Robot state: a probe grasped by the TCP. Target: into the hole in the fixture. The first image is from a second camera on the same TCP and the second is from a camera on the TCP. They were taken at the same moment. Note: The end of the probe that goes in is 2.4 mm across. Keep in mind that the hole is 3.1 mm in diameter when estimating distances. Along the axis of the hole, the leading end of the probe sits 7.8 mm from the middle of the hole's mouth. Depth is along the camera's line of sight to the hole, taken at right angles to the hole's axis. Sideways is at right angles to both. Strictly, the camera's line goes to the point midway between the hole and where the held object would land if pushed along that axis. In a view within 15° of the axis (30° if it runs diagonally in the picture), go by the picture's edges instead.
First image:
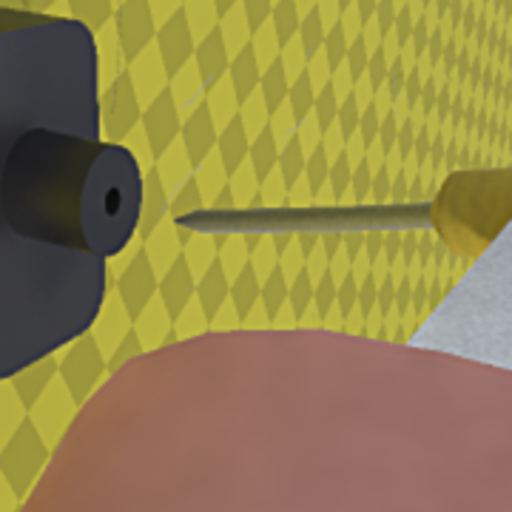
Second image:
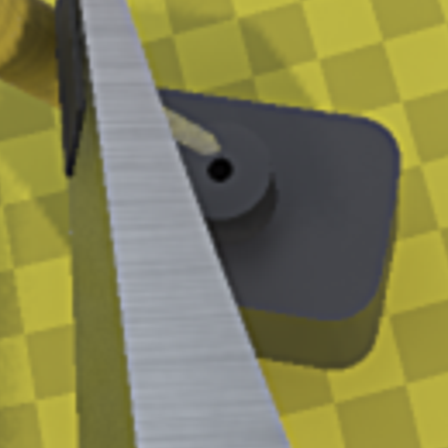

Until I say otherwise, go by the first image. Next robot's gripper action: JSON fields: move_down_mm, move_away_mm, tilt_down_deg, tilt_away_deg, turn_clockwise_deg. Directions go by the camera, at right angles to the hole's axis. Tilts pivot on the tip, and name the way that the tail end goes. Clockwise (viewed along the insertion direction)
{"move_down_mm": -0.6, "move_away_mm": 0.2, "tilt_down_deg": 8, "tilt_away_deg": 15, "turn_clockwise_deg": 0}
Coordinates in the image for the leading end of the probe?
[174, 220]
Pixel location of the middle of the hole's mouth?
[112, 201]
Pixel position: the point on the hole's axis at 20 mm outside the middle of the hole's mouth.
[284, 236]
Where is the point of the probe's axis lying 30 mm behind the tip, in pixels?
[425, 215]
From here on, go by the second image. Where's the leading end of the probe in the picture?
[217, 150]
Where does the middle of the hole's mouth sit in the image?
[220, 170]
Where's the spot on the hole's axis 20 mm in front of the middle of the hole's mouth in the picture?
[202, 104]
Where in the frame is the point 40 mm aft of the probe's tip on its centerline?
[55, 58]
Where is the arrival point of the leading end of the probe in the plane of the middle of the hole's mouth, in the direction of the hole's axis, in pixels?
[223, 174]
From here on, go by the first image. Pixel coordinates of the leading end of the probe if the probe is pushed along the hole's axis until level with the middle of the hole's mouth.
[110, 206]
